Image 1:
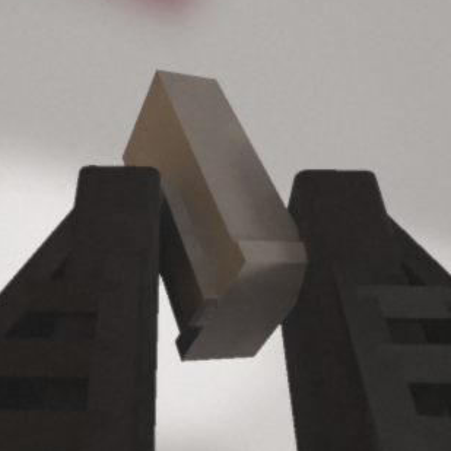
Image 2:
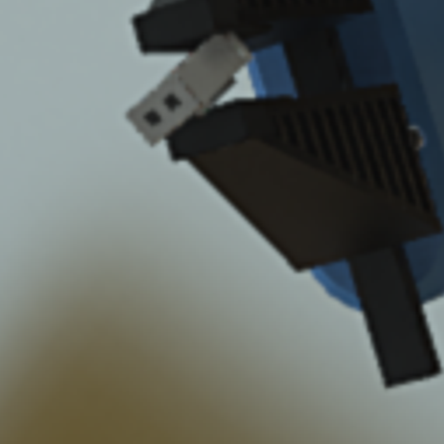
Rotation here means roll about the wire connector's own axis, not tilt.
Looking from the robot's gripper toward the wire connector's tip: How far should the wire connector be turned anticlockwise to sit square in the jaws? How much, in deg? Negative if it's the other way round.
20
